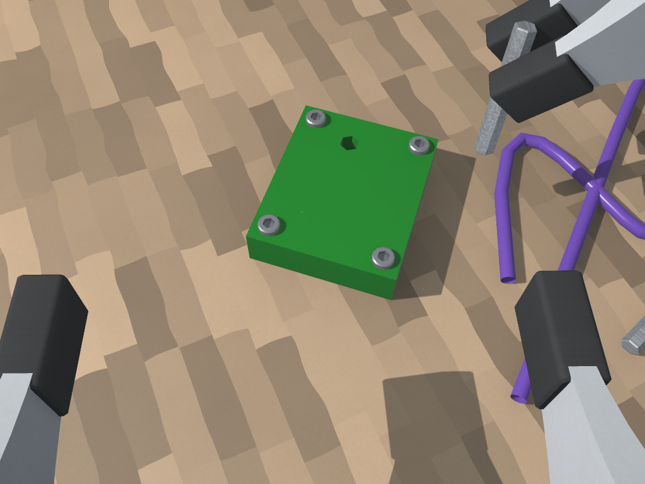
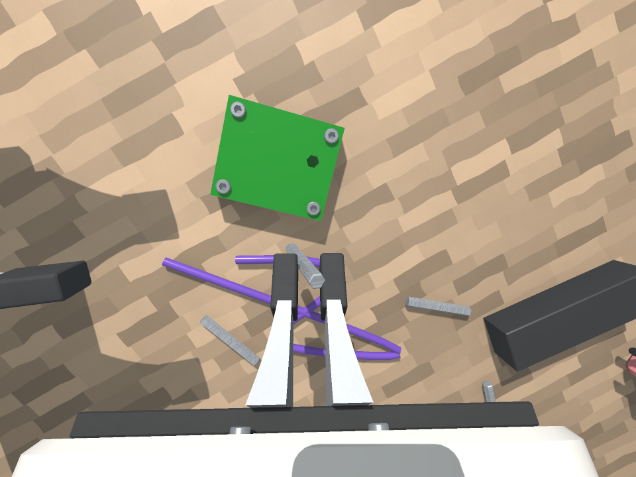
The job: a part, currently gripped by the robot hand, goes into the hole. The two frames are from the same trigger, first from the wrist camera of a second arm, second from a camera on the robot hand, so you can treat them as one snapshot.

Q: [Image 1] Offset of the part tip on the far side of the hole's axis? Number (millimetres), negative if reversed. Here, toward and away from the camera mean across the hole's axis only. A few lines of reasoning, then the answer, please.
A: Tip at (483, 150), hole at (349, 143)
Gap along the axis ≈ 14.4 mm
Pushed straight in, it lands at (473, 178)
Its miss has a component of 11.0 px nearer to the camera
Scale that way ≈ 2.39 px/mm
Offset = 11.0 / 2.39 = 4.6 mm
=> -4.6
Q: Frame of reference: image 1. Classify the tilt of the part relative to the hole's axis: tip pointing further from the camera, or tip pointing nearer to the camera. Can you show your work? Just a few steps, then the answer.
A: Tip at (483, 150)
30 mm back along its center line: (513, 62)
If it were straight, that would be at (509, 77)
The difference has a component of 17.1 px further from the camera
At about 2.65 px/mm, that's 17.1 / 2.65 = 6.5 mm
Its rear end leans asin(6.5 / 30) = 13° that way, so its tip points nearer to the camera
=> nearer
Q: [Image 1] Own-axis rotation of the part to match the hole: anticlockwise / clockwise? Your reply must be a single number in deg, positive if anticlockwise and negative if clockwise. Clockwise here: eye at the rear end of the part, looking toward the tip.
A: -14
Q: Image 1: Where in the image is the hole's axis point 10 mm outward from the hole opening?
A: (351, 122)
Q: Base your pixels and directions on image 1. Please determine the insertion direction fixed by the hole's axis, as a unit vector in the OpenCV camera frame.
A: [-0.01, 0.51, 0.86]
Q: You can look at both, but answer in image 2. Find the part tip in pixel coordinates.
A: (291, 248)
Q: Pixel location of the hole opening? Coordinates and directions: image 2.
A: (312, 161)
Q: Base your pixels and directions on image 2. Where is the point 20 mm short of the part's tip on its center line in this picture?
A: (302, 262)
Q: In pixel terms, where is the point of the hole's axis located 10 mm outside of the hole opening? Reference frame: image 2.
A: (314, 160)
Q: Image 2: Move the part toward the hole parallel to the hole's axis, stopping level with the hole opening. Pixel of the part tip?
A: (291, 242)
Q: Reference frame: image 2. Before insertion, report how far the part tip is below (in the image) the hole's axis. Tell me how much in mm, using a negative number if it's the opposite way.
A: 40.6
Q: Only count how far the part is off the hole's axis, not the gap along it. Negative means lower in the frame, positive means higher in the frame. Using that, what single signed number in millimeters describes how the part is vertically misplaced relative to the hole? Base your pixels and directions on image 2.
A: -40.6 mm
